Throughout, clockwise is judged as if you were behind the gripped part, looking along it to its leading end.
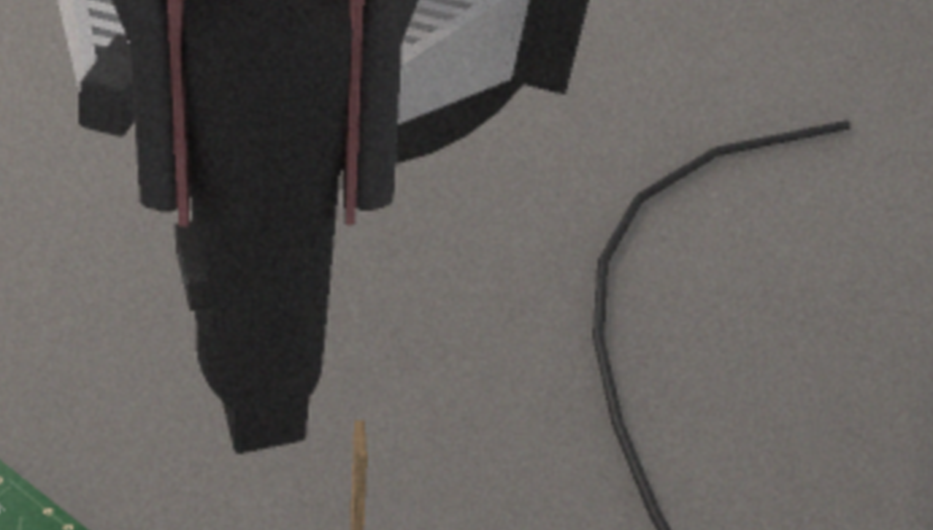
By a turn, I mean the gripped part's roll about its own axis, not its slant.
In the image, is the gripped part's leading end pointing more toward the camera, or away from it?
Away
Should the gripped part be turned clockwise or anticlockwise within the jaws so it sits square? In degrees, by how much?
Clockwise, 13°
